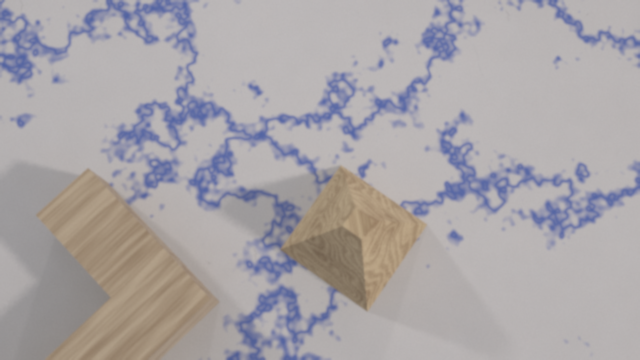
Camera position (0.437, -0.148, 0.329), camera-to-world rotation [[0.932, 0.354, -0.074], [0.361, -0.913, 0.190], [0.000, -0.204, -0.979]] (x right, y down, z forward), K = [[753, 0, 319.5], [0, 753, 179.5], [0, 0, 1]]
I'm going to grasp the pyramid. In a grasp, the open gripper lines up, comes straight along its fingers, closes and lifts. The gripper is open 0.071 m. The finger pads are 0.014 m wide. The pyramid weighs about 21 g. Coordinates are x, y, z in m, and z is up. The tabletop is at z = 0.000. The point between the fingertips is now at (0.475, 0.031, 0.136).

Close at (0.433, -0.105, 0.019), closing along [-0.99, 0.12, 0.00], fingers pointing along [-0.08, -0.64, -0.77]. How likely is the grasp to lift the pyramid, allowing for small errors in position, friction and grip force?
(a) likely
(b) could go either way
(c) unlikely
a
